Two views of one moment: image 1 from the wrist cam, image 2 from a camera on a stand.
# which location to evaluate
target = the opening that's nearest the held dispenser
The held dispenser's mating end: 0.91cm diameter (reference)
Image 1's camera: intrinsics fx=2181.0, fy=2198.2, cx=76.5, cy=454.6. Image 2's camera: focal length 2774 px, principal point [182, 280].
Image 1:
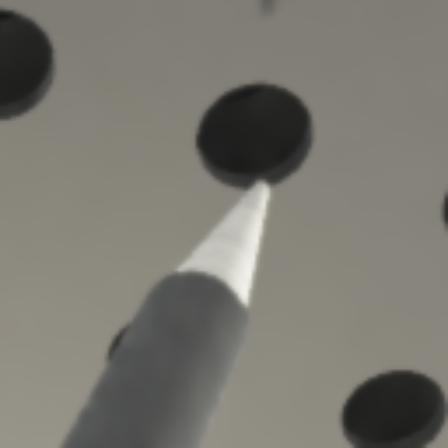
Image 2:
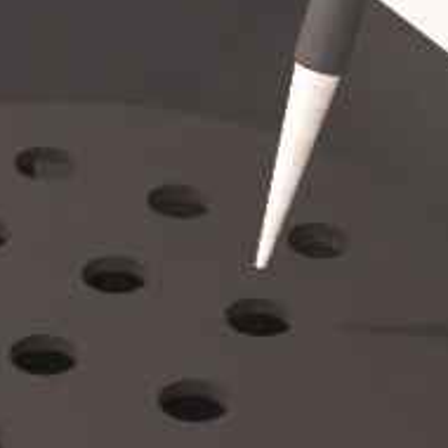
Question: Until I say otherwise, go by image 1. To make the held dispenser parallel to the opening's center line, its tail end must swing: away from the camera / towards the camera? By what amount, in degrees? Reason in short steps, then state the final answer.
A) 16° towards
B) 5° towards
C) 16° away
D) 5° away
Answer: Tip at [260, 189]
50 mm back along its center line: [181, 348]
If it were straight, that would be at [335, 442]
The difference has a component of 115.5 px towards the camera
At about 8.52 px/mm, that's 115.5 / 8.52 = 13.6 mm
Its tail end leans asin(13.6 / 50) = 16° that way, so its tip points away from the camera
Final answer: C

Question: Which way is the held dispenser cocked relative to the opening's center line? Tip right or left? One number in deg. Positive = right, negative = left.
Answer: +13
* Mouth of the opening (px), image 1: [255, 137]
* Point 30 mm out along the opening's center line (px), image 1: [294, 267]
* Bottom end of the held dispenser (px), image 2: [260, 266]
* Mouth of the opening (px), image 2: [259, 317]
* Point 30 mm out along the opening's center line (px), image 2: [268, 191]
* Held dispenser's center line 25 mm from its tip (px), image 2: [294, 150]
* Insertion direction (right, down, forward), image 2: [-0.05, 0.83, 0.55]
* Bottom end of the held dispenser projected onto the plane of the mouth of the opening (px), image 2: [257, 314]
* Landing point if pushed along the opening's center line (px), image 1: [246, 141]

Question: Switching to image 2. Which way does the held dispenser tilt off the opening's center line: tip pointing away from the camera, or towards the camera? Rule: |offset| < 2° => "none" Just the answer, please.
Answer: Towards

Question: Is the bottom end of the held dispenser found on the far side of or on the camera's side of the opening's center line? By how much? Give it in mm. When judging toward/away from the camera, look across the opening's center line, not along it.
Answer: 1.0 mm to the far side
